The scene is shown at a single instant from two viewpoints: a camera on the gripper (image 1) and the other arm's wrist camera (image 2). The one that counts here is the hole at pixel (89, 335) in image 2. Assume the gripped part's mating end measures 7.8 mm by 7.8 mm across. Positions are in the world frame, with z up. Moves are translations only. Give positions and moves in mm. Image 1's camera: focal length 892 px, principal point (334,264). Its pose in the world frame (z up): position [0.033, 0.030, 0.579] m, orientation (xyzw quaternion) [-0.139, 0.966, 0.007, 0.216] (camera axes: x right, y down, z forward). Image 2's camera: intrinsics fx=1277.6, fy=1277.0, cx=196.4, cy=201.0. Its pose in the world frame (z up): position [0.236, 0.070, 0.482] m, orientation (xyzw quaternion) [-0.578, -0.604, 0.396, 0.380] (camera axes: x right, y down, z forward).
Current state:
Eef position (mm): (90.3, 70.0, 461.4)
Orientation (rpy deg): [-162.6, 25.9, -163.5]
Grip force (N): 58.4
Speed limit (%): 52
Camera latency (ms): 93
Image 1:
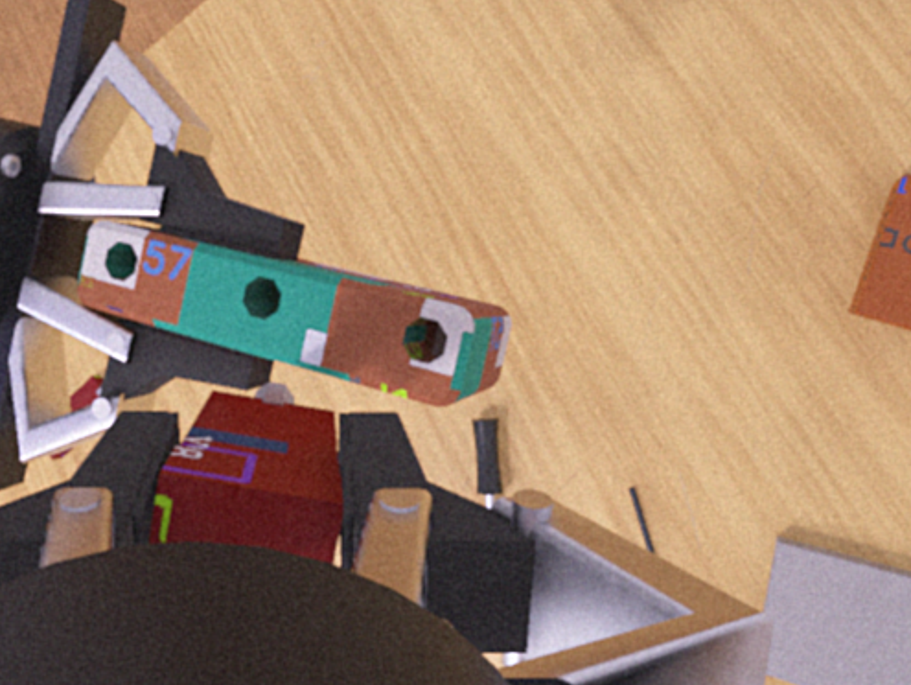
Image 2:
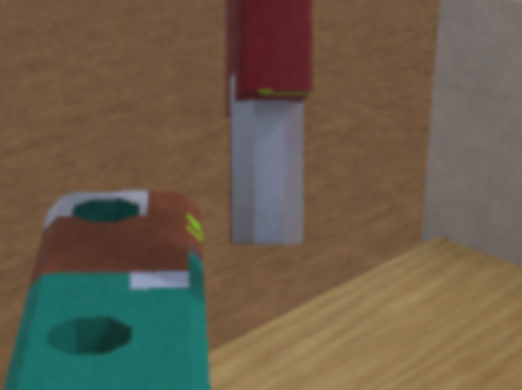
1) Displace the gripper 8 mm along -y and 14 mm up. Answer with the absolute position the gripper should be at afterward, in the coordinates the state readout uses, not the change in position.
(90.3, 62.0, 475.4)
